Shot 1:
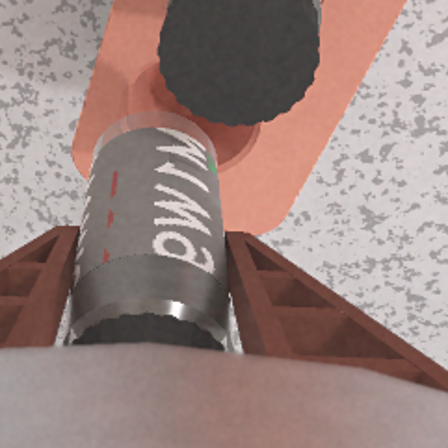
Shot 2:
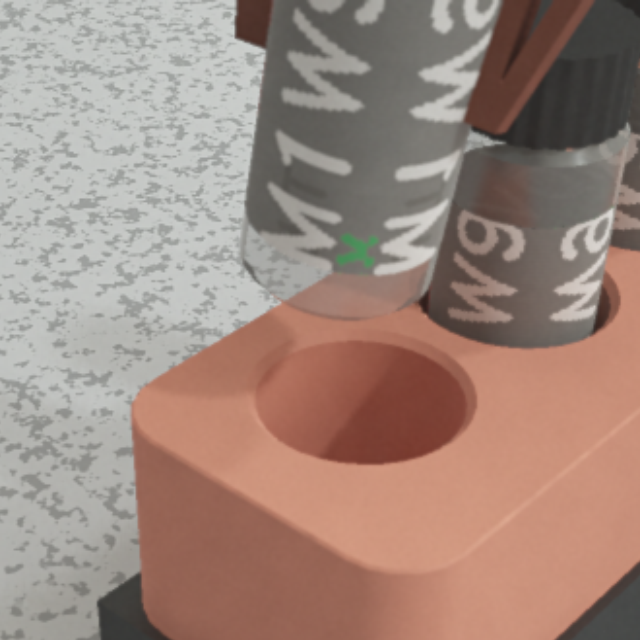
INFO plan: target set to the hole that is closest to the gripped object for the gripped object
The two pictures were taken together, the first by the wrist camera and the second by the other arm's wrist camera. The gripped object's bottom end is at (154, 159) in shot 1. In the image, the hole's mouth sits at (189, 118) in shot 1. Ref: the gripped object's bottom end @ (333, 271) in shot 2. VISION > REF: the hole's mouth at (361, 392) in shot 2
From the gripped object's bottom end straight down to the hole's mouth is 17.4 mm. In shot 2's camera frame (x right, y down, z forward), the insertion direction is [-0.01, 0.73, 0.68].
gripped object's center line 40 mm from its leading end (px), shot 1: (149, 299)
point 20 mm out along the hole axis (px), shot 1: (177, 168)
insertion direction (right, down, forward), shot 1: [0.18, -0.57, 0.80]
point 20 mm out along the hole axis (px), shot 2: (369, 262)
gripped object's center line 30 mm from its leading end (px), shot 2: (377, 49)
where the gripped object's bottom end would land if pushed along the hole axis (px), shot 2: (327, 383)
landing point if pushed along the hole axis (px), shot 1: (166, 116)
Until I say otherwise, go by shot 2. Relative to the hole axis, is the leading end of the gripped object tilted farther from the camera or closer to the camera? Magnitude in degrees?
farther, 3 degrees
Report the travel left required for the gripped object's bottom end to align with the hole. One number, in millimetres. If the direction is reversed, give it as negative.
-5
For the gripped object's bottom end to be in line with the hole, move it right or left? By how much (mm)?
right, 5 mm
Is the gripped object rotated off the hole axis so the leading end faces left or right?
left
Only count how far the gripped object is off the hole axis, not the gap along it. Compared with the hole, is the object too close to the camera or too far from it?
Too far
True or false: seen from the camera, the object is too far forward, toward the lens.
False
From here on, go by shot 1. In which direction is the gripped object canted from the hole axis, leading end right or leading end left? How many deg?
left, 8 degrees
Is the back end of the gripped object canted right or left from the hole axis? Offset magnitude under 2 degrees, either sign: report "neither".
right
